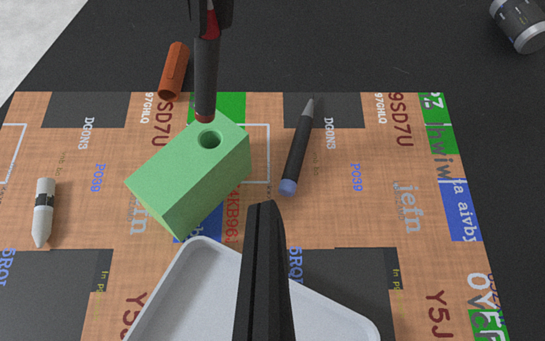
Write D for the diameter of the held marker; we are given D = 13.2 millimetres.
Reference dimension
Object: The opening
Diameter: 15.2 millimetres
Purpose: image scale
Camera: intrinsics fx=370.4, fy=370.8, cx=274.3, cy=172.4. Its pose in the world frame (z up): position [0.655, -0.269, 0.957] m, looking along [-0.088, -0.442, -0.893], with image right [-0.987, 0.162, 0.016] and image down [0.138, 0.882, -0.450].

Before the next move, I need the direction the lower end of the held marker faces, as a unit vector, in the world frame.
[0.18, 0.04, -0.98]
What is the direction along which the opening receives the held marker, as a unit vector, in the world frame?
[0.00, 0.00, -1.00]
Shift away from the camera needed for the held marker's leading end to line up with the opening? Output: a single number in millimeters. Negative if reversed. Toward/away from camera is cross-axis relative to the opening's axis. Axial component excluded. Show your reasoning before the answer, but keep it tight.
Lower end at (204,116), opening at (210,138)
Gap along the axis ≈ 23.7 mm
Pushed straight in, it lands at (209,136)
Its miss has a component of 2.6 px away from the camera
Scale that way ≈ 1.2 px/mm
Offset = 2.6 / 1.2 = 2.2 mm
So: -2.2
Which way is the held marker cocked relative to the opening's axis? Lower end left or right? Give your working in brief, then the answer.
Lower end at (204,116)
50 mm back along its center line: (207,57)
If it were straight, that would be at (190,61)
The difference has a component of 17.1 px right
At about 1.89 px/mm, that's 17.1 / 1.89 = 9.0 mm
Its upper end leans asin(9.0 / 50) = 10° that way, so its lower end points left
So: left
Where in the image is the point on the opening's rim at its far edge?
(208,129)
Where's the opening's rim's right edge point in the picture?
(220,136)
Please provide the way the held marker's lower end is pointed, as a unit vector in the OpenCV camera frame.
[-0.19, 0.50, 0.85]
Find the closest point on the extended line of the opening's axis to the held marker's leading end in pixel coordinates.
(205,119)
